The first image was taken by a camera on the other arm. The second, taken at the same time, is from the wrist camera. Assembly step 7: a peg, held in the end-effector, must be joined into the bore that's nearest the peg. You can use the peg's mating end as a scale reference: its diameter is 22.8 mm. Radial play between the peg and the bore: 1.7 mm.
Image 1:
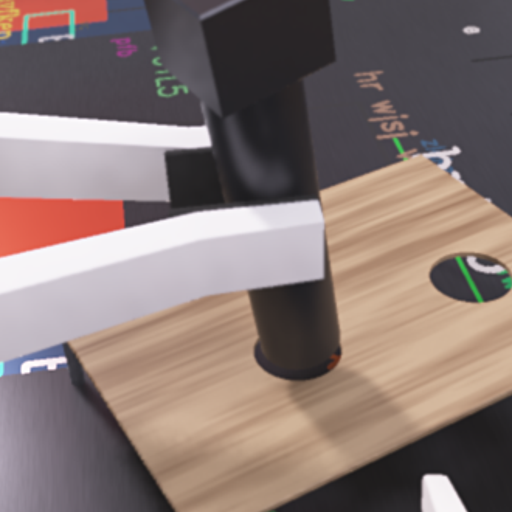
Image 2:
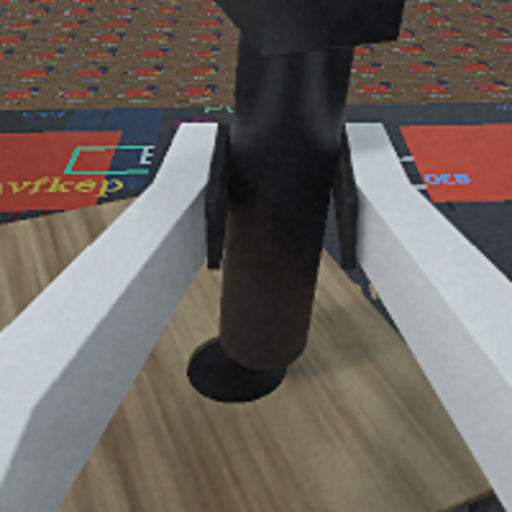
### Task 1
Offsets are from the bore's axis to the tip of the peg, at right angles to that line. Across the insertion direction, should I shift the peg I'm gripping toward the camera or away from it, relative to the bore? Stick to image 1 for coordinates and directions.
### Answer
I should shift it away from the camera.

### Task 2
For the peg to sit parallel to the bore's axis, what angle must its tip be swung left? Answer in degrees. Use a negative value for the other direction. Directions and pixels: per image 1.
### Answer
7

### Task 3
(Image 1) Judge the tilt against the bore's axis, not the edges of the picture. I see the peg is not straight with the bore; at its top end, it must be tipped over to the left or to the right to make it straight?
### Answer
It must be tipped to the right.

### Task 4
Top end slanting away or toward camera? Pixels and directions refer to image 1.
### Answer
toward
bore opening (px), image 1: [297, 349]
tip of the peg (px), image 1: [300, 338]
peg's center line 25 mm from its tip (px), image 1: [288, 275]
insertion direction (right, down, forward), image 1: [0.06, 0.73, 0.68]
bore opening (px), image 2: [237, 365]
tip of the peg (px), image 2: [263, 333]
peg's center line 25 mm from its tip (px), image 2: [271, 261]
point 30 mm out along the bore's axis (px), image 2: [234, 270]
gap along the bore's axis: 11 mm
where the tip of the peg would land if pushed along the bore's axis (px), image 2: [263, 366]
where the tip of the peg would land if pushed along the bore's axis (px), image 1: [300, 366]

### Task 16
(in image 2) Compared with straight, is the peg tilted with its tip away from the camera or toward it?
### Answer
It's tilted with its tip away from the camera.

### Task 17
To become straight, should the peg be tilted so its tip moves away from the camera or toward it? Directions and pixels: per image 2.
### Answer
It should be tilted so its tip moves toward the camera.
